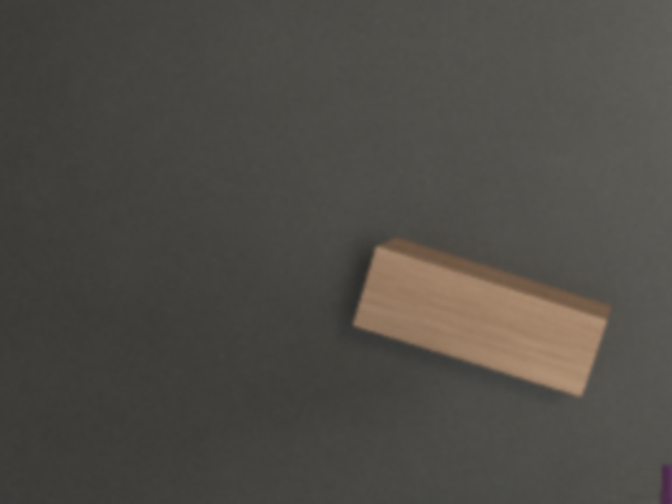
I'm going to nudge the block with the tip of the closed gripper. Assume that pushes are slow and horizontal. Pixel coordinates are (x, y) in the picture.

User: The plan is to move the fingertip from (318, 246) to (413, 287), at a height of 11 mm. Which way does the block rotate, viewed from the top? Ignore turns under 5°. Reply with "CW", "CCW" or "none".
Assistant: none

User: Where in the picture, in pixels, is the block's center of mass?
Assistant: (487, 315)
